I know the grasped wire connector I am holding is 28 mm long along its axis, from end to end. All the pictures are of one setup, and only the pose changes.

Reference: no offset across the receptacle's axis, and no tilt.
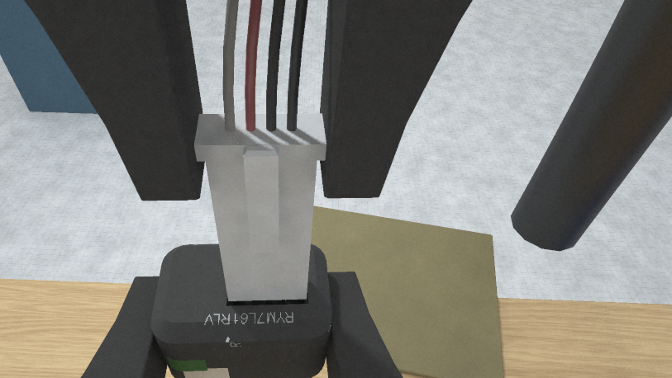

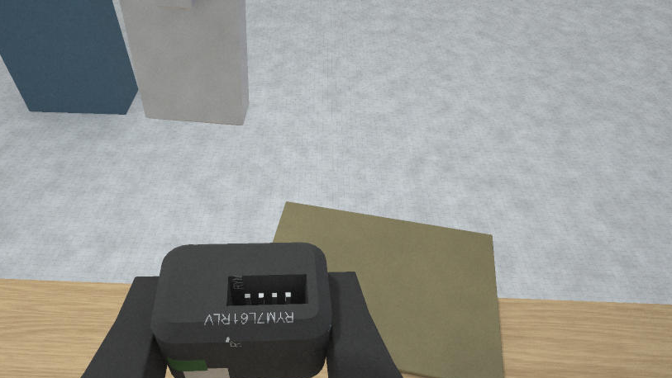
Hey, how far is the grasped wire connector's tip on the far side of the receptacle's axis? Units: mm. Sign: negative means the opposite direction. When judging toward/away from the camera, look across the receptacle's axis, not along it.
+9
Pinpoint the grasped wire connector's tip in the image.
(199, 112)

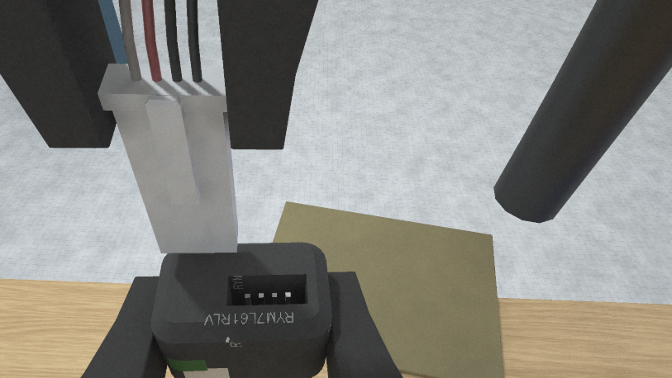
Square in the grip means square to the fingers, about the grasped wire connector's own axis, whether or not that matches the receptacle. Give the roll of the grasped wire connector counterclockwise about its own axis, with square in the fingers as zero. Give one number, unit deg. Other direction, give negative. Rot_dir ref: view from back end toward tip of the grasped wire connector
0
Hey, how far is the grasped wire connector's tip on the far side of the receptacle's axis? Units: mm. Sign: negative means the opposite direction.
+8
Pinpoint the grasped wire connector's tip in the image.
(200, 241)

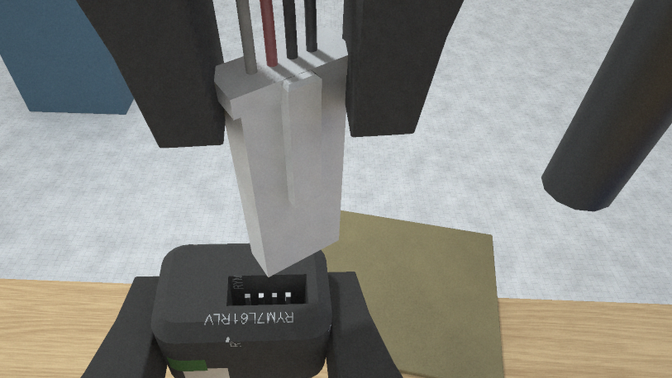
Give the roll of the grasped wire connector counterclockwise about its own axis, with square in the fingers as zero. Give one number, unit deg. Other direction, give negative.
+29
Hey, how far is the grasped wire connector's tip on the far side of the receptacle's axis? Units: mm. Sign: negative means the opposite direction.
+2
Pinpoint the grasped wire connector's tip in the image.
(295, 247)

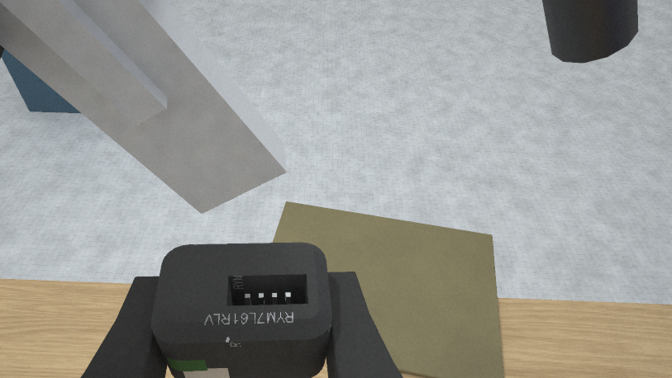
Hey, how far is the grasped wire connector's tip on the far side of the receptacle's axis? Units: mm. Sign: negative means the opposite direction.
0
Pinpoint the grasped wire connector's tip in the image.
(244, 180)

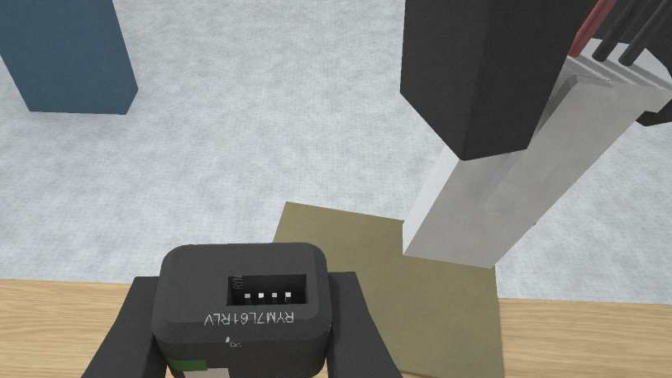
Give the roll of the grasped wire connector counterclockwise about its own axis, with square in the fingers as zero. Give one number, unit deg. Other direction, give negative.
-23
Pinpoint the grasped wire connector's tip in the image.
(445, 247)
